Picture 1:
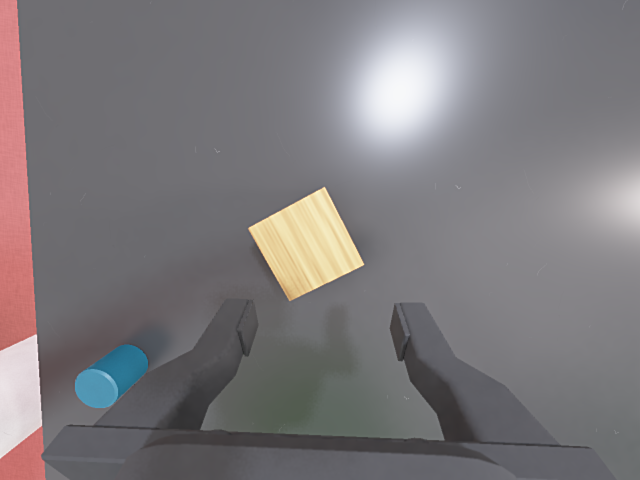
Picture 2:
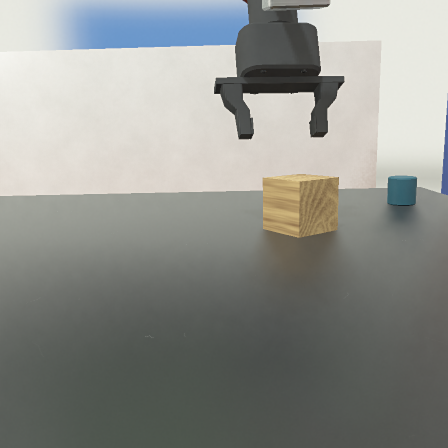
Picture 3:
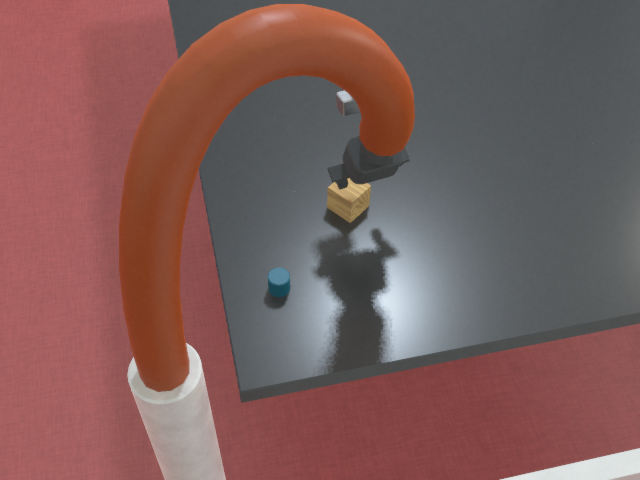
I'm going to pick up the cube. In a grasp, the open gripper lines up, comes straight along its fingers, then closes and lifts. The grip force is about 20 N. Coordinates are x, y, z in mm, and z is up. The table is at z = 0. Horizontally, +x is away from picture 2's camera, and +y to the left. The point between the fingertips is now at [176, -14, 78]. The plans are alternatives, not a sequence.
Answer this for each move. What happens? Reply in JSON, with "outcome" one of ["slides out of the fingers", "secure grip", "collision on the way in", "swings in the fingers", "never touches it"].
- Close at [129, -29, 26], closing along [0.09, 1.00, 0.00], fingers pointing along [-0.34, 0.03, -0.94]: {"outcome": "slides out of the fingers"}
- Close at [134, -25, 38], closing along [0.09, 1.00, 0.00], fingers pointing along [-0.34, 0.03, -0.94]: {"outcome": "slides out of the fingers"}
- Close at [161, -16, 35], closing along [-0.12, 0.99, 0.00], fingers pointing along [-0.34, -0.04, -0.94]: {"outcome": "collision on the way in"}
